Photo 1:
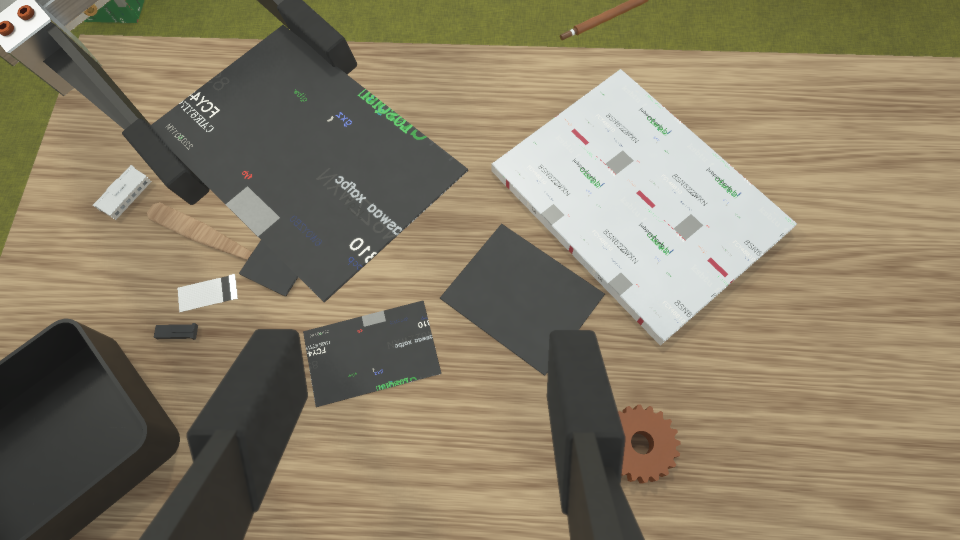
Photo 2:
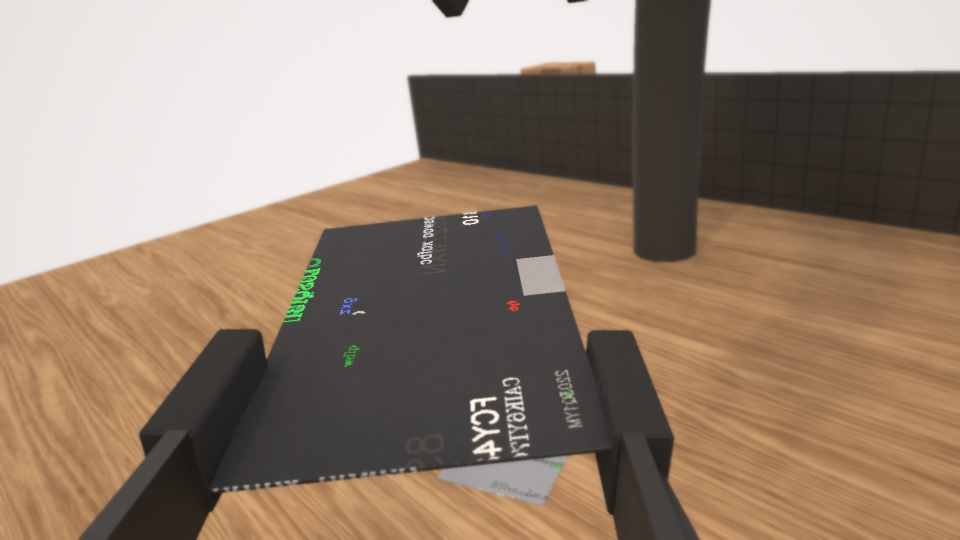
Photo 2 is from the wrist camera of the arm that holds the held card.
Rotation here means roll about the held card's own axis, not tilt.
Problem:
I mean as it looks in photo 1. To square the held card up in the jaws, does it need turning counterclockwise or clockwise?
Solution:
counterclockwise
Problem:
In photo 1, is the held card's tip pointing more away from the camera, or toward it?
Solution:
toward
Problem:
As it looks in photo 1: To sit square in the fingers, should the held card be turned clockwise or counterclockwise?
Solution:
counterclockwise
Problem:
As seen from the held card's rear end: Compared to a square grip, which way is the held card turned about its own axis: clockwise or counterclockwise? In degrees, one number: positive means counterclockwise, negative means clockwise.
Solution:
5
